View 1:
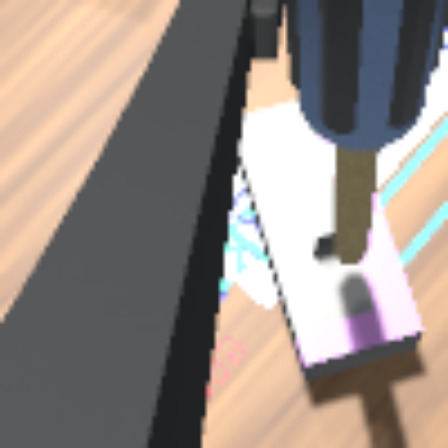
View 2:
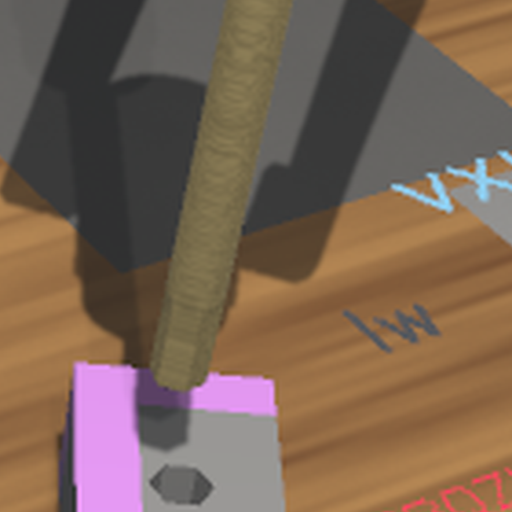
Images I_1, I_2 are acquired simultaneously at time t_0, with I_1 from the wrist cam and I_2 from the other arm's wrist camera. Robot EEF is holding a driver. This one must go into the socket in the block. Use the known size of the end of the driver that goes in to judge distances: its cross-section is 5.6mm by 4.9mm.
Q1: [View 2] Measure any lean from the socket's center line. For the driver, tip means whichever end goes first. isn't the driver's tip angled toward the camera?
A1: yes
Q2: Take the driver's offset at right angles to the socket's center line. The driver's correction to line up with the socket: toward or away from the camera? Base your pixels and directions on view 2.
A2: Toward
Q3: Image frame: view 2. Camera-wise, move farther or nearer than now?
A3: Nearer
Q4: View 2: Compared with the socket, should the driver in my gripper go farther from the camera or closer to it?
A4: It should go closer to the camera.
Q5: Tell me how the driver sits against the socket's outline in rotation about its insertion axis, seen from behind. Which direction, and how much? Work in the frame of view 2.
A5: Clockwise, 18 degrees
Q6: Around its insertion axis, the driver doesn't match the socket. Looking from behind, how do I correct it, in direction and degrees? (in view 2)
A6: Counter-clockwise by 18°
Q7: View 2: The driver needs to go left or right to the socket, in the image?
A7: Right
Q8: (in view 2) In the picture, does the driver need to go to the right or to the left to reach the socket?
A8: It needs to go to the right.
